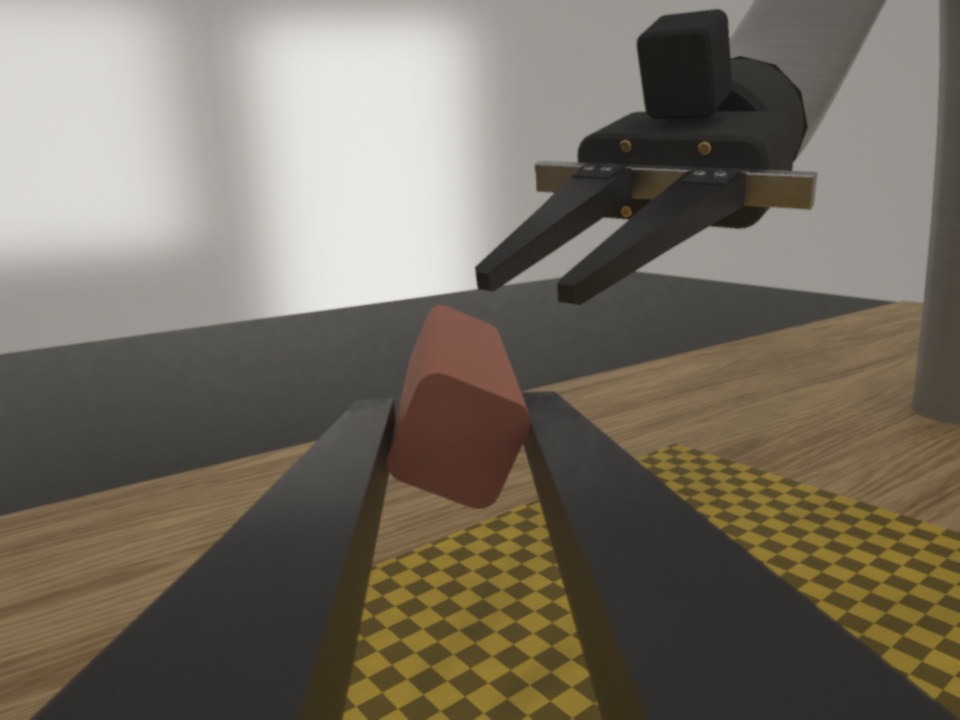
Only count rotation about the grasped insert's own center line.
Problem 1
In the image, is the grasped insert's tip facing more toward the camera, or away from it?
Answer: away
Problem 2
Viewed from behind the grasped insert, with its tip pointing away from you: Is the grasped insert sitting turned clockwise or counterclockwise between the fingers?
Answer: clockwise
